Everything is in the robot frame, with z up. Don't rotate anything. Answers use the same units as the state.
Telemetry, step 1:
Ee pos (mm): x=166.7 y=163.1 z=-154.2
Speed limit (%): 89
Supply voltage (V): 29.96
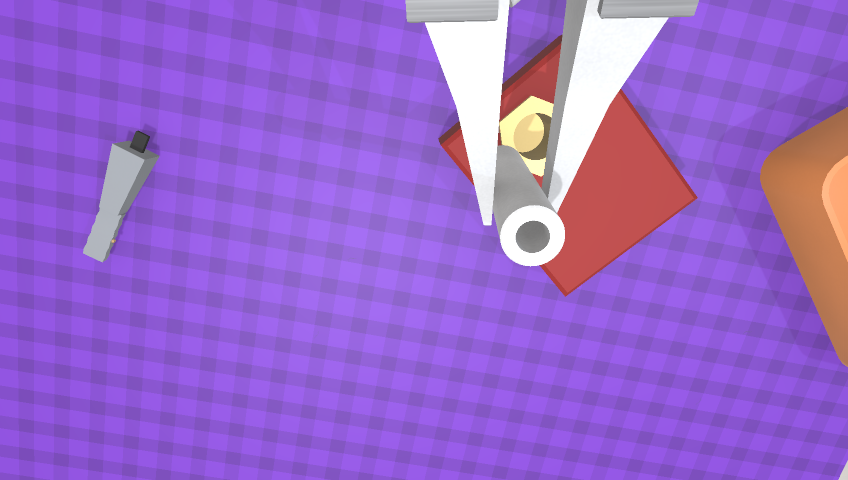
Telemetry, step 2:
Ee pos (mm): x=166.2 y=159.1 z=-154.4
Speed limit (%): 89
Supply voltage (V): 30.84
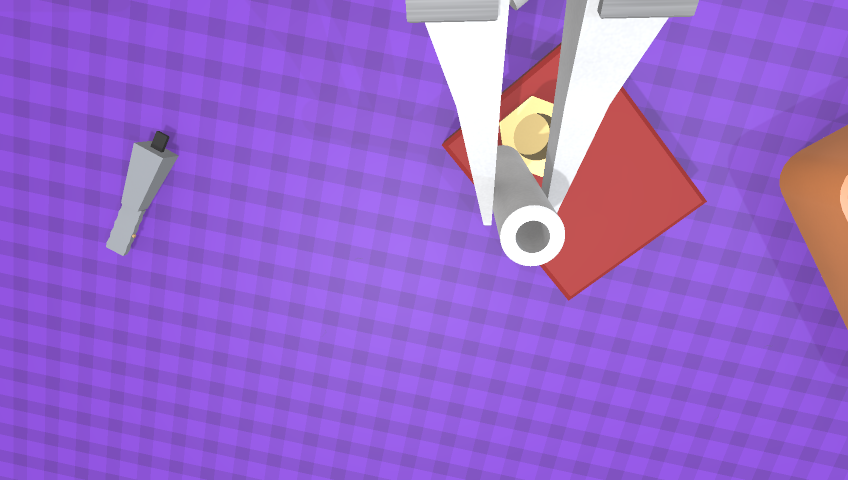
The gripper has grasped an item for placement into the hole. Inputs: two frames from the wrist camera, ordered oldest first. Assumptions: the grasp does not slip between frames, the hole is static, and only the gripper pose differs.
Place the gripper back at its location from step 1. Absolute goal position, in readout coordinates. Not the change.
x=166.7 y=163.1 z=-154.2
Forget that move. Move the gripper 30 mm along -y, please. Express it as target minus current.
x=0.0 y=-30.0 z=0.0
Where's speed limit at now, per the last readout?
89%
